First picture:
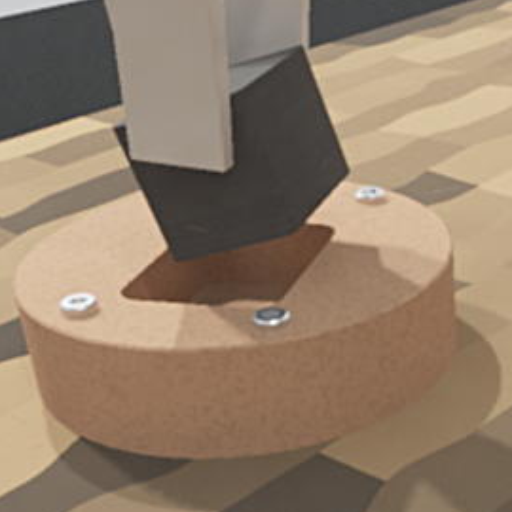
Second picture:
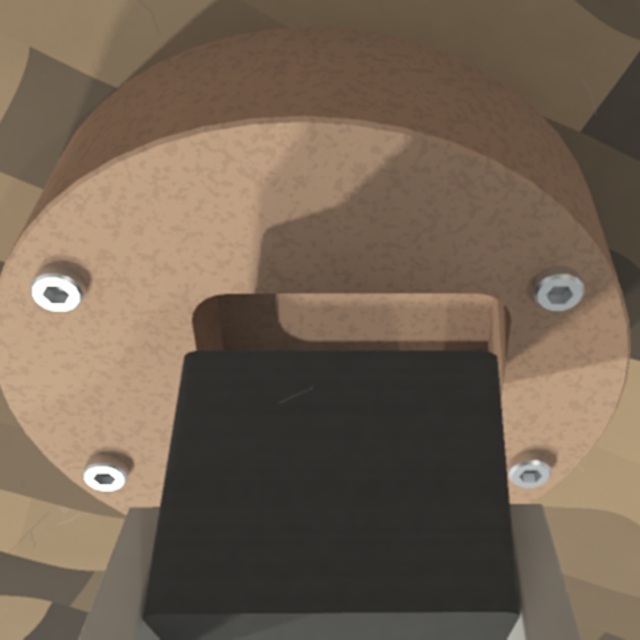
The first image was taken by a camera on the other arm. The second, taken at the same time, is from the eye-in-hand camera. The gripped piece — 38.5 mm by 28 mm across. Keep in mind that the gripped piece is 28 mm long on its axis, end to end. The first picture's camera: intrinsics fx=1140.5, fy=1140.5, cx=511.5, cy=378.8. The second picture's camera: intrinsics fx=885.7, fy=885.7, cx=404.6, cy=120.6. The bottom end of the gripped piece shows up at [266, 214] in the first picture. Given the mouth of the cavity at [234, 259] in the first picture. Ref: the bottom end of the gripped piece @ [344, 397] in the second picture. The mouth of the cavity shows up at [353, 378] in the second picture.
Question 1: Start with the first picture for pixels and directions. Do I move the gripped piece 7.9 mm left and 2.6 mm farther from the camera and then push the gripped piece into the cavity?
Not yet. Swing the gripped piece's tail end 15 degrees right and 7 degrees closer to the camera, pivoting on its leading end. Then make that move, and guide it straight in.
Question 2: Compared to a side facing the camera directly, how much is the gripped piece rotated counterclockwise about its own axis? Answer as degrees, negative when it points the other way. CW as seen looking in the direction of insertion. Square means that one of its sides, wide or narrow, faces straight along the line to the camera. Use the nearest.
-28
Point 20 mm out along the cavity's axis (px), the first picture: [221, 170]
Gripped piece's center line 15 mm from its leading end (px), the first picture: [238, 146]
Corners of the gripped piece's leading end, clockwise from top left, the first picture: [170, 264], [242, 197], [353, 169], [294, 234]
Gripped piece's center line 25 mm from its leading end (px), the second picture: [336, 608]
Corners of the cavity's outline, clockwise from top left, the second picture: [187, 293], [514, 293], [495, 451], [211, 452]
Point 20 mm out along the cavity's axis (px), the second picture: [349, 500]
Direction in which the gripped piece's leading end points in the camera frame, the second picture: [-0.01, -0.76, 0.65]
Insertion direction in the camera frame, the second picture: [-0.02, -0.55, 0.84]
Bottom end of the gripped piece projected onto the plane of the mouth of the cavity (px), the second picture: [346, 338]
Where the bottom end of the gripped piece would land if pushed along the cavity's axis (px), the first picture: [272, 260]
